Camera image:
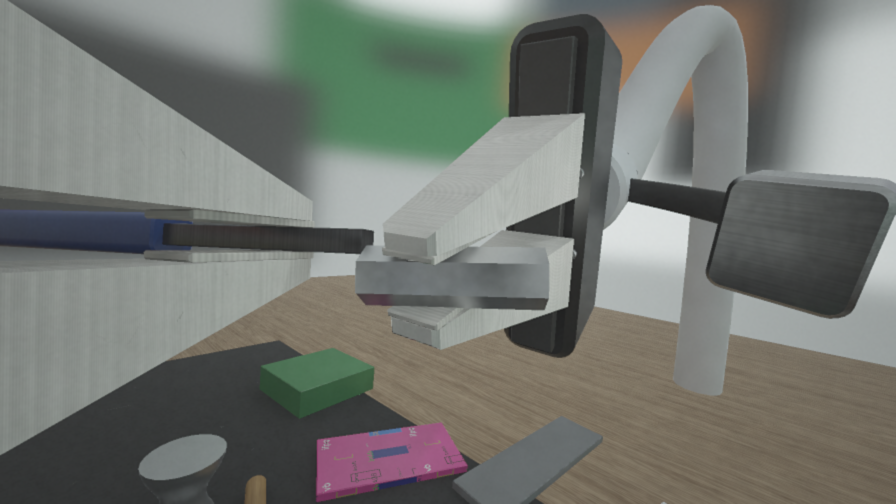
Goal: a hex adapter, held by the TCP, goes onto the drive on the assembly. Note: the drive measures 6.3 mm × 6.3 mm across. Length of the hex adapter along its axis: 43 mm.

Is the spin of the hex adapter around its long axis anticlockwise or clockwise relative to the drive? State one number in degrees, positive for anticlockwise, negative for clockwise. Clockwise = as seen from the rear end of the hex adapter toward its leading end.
1
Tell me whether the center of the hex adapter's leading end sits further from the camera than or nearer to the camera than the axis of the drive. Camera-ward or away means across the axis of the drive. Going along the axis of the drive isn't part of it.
Nearer
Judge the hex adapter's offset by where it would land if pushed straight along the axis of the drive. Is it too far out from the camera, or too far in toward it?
Too far in toward the camera, 2 mm.
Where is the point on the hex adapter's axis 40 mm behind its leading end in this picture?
[531, 278]
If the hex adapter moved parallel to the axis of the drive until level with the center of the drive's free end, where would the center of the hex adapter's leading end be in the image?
[361, 275]
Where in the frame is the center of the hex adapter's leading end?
[364, 275]
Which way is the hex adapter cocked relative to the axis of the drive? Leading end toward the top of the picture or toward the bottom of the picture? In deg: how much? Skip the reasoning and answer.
Down, 2°
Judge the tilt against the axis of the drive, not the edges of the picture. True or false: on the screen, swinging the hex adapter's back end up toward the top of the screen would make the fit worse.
True
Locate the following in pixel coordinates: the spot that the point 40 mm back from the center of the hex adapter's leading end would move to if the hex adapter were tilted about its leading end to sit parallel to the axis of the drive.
[532, 285]
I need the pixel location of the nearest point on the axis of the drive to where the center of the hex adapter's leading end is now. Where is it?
[371, 242]
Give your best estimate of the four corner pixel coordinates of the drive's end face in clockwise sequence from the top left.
[362, 228], [374, 230], [373, 254], [360, 254]
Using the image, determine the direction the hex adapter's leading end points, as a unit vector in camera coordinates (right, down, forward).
[-0.99, -0.01, 0.10]
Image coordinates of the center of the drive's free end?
[367, 242]
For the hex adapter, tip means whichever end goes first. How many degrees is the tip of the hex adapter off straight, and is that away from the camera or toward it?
8°, toward the camera
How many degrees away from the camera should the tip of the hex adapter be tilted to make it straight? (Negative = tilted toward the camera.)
8°
